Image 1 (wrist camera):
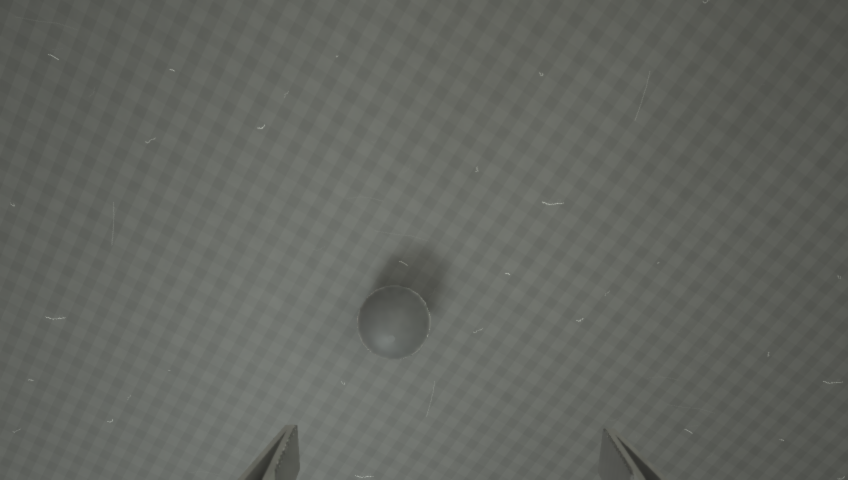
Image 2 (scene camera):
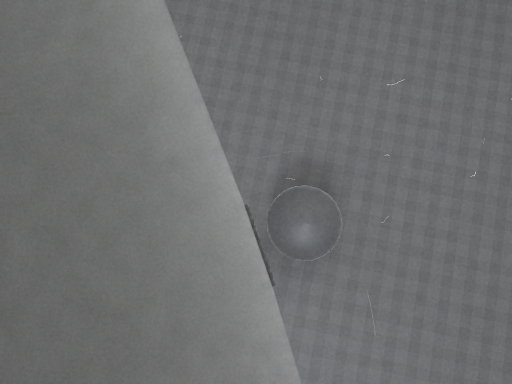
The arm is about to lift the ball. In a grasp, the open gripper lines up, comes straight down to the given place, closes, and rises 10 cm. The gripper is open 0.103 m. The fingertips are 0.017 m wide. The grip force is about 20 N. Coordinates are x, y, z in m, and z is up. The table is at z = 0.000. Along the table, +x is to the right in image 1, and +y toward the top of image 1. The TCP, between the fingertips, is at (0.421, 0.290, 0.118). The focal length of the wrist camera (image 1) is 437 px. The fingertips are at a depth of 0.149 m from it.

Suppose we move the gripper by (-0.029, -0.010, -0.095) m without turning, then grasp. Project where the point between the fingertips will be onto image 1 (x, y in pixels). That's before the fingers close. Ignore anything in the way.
(388, 345)

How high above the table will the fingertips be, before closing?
0.024 m

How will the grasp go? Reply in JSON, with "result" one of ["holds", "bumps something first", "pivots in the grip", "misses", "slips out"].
{"result": "holds"}

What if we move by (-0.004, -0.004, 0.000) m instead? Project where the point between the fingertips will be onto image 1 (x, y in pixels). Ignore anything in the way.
(437, 458)

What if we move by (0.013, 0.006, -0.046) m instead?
(472, 363)

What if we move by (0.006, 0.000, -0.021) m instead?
(461, 411)

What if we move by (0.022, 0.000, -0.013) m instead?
(506, 423)

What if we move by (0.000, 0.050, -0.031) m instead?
(446, 280)

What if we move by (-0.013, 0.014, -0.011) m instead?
(412, 393)
